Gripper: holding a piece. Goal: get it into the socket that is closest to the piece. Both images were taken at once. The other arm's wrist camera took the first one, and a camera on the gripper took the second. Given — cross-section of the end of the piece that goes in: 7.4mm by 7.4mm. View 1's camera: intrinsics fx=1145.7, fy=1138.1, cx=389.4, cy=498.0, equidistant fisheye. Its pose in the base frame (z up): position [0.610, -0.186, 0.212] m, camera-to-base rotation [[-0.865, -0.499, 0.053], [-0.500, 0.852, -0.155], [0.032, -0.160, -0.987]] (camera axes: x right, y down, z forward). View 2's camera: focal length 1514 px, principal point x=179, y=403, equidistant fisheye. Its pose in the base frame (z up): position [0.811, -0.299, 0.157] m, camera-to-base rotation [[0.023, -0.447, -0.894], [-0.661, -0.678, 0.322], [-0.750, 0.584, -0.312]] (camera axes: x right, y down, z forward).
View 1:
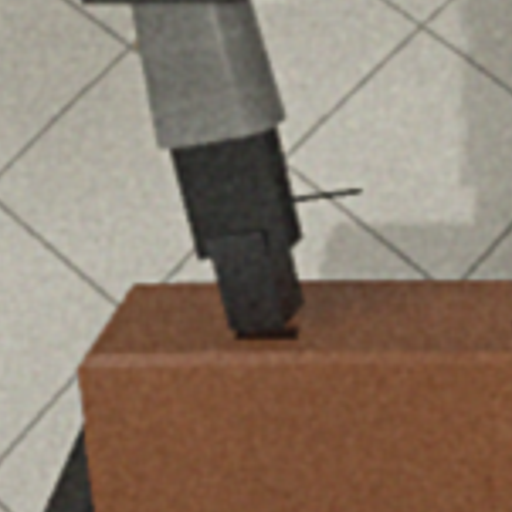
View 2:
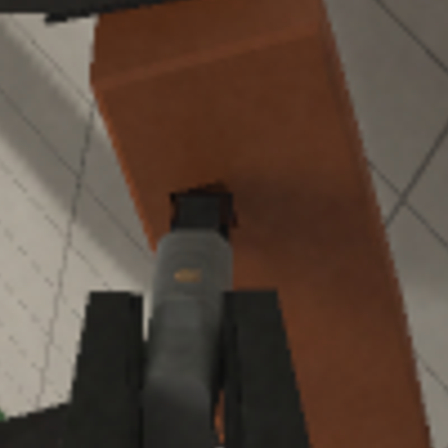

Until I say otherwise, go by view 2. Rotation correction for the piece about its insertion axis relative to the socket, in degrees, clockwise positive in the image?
-16
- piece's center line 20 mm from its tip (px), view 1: x=229, y=166
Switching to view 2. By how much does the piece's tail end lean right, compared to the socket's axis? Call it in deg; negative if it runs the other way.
-3
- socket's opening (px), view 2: x=204, y=210
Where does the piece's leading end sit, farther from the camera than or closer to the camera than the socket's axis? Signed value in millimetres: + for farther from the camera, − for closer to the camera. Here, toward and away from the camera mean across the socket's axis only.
0.0
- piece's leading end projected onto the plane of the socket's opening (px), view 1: x=268, y=329
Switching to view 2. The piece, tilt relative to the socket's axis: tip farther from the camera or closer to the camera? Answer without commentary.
farther
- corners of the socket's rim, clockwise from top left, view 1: x=241, y=319, x=302, y=318, x=297, y=340, x=233, y=340
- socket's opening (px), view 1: x=268, y=329
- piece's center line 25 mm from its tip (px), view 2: x=193, y=292
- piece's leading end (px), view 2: x=204, y=216
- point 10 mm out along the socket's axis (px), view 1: x=265, y=253
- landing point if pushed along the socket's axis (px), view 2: x=204, y=210
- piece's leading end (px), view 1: x=268, y=318
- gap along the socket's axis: 1.4 mm
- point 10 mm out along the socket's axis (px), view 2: x=205, y=251
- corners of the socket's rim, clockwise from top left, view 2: x=168, y=194, x=224, y=180, x=239, y=227, x=184, y=241
